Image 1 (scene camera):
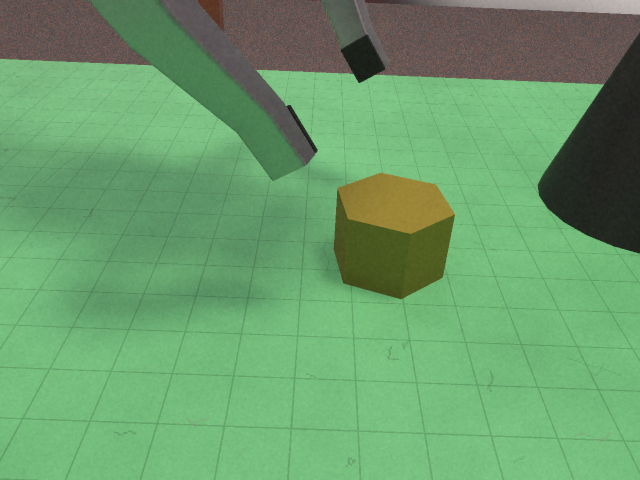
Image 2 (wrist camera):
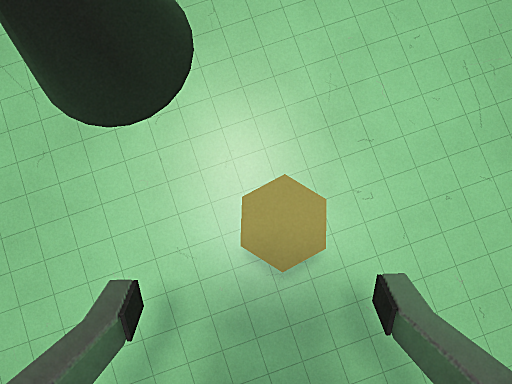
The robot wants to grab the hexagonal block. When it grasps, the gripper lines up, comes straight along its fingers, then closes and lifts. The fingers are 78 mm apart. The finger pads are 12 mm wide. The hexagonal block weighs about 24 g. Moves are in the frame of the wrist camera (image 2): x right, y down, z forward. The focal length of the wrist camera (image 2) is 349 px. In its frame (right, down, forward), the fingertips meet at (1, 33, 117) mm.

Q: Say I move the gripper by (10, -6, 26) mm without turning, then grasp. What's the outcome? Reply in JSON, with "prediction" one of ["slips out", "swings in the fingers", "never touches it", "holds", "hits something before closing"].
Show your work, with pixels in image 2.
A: Open fingertips: (185, 260) and (376, 256)
Their height above the table: 24 mm
Way in: clear.
The fingers overlap it by 5 mm from their tips.
They meet a corner or a slope.
That's too steep for friction to hold.
Answer: {"prediction": "slips out"}
